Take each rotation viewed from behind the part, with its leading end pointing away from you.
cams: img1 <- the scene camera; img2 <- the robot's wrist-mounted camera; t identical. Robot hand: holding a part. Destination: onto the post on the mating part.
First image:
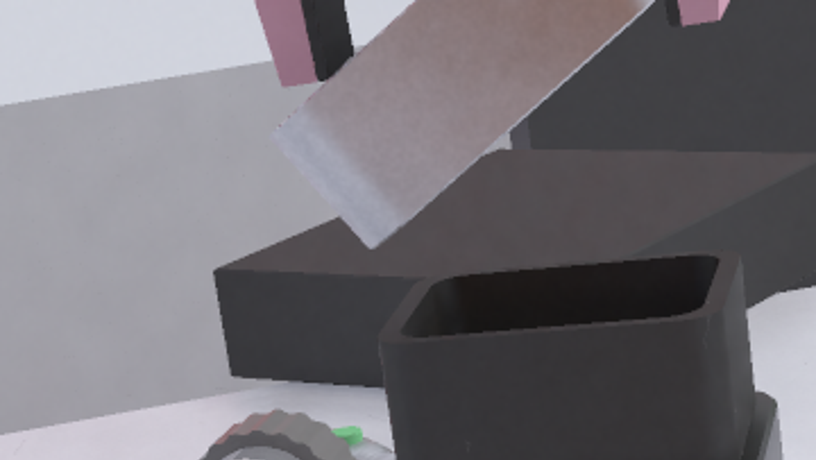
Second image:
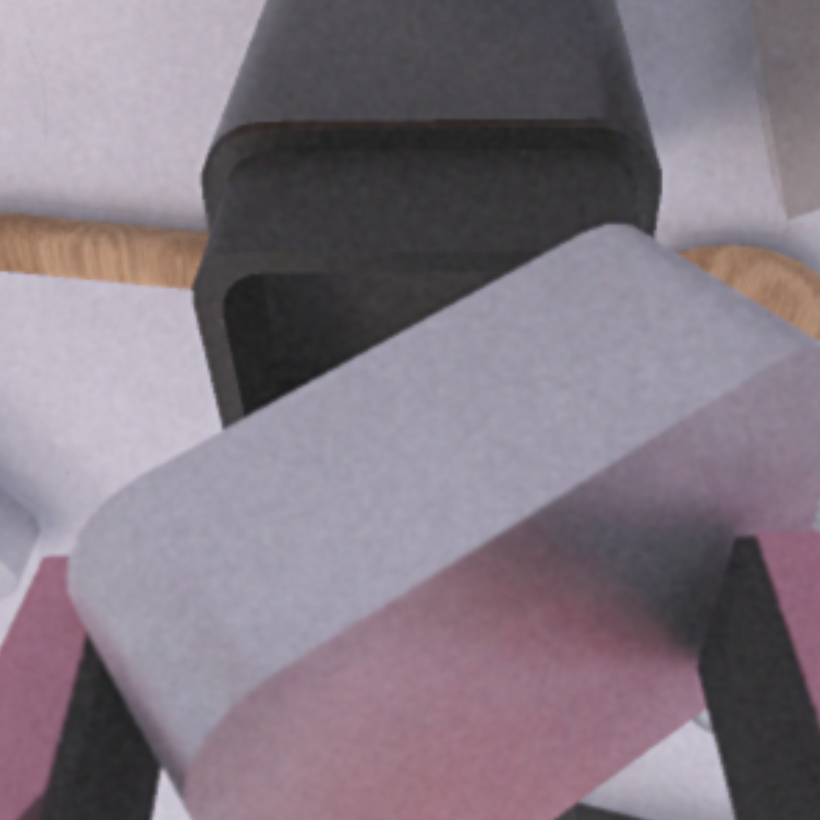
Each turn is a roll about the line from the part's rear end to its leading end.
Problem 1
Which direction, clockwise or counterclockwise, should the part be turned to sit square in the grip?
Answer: clockwise
